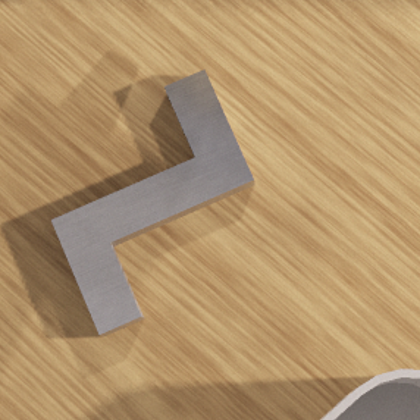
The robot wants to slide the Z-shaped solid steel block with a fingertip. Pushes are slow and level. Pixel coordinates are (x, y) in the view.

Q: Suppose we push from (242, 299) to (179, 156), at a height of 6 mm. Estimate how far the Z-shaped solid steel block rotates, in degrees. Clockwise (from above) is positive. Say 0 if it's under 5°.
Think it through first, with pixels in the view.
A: In the view, it goes mostly up.
The center of mass is at (154, 202).
The push's line passes right of the center of mass.
Pushing up, right of the center of mass, turns it counterclockwise.
Answer: -31
